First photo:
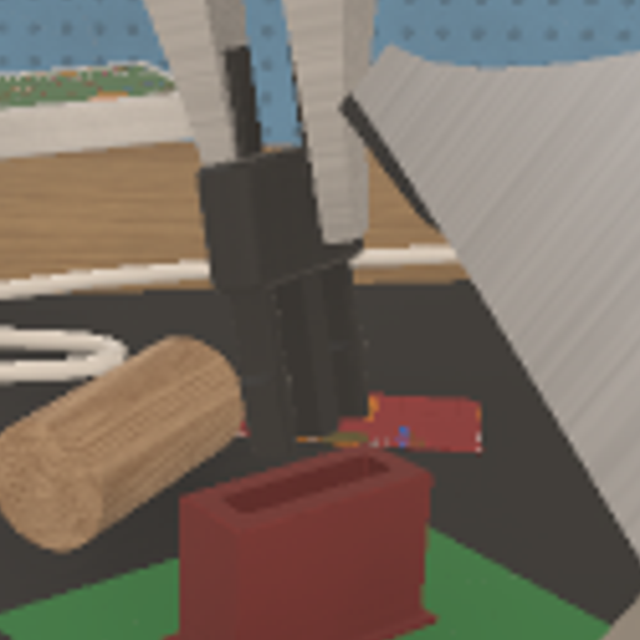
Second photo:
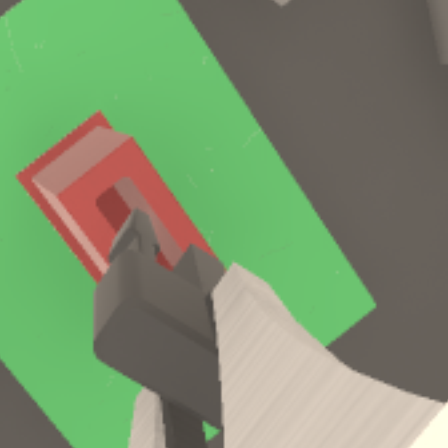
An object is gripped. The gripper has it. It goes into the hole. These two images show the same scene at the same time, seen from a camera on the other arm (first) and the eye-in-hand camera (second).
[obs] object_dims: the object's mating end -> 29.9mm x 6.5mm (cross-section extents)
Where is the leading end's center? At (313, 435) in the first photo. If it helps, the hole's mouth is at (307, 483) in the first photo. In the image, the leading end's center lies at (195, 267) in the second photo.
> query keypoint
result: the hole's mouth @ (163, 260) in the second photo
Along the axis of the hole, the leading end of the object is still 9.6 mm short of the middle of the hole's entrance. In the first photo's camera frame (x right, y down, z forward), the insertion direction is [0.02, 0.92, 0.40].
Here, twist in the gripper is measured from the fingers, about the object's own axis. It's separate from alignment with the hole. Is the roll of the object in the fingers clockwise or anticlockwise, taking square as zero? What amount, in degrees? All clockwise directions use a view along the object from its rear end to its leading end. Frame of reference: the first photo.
0°

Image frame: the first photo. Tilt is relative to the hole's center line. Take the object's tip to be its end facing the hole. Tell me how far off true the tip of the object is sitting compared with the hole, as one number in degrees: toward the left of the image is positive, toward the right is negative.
-10°

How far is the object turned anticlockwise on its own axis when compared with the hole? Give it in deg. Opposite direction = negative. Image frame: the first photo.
22

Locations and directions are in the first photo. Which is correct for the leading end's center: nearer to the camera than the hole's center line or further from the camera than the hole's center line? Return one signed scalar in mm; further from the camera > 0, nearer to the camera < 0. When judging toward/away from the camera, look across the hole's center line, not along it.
-2.6

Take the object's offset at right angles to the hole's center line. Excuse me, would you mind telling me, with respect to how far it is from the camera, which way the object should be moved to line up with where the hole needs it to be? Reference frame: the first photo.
Farther from the camera

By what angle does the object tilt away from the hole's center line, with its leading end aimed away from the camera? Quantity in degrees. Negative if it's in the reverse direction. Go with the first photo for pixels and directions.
-11

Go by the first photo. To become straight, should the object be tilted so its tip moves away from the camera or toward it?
It should be tilted so its tip moves away from the camera.

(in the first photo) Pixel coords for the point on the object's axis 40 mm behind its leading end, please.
(279, 183)

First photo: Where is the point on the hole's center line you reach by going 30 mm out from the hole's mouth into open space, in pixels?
(315, 308)

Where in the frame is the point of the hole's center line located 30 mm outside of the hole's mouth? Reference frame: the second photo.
(219, 298)

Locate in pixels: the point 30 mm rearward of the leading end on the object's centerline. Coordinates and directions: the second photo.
(212, 345)

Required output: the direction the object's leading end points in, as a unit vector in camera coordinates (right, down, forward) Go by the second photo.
[-0.02, -0.41, 0.91]

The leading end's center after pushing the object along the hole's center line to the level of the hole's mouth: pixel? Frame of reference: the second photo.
(178, 257)

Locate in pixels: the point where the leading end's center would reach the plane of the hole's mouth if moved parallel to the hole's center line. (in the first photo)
(311, 490)
